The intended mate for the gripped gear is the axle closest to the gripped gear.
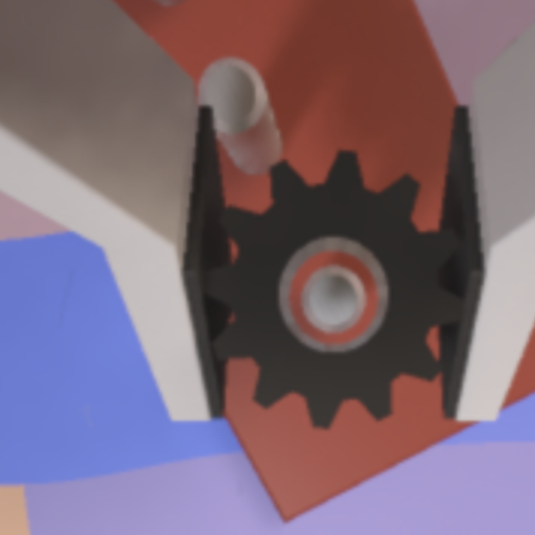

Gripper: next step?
It's lined up and straight, so slide it straight on.
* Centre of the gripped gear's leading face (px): [333, 298]
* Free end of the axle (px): [333, 299]
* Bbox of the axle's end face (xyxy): [309, 274, 357, 324]
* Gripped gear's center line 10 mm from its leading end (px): [333, 297]
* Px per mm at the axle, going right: 7.5
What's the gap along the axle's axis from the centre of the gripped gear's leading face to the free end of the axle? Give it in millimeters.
Hard to tell when looking along the axis: roughly 11 to 25 mm. A side view would settle it.
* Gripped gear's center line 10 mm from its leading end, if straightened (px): [333, 297]
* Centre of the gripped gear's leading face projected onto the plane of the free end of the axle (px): [333, 300]
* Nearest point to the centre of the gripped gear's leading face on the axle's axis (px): [333, 297]
